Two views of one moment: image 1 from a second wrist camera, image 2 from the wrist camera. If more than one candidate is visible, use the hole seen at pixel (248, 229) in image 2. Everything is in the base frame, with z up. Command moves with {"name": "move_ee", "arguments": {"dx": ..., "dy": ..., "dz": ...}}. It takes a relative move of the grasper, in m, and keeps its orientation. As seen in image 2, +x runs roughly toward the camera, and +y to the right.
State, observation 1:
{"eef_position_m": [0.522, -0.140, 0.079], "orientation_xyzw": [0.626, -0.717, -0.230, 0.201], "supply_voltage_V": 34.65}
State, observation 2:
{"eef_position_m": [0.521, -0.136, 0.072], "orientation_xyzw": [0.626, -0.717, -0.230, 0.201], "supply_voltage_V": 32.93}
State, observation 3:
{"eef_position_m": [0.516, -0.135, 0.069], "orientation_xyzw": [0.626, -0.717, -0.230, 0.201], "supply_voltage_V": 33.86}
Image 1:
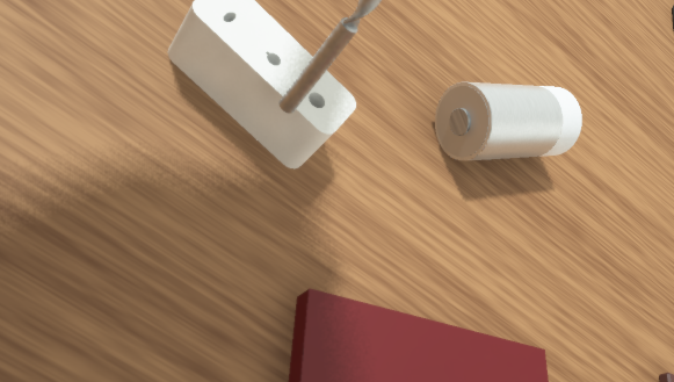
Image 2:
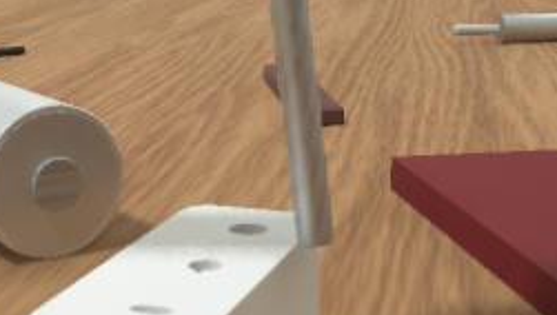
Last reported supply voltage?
33.86 V
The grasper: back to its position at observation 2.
{"name": "move_ee", "arguments": {"dx": 0.005, "dy": -0.001, "dz": 0.003}}
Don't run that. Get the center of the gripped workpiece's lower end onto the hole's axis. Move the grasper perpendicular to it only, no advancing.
{"name": "move_ee", "arguments": {"dx": -0.008, "dy": -0.007, "dz": 0.000}}
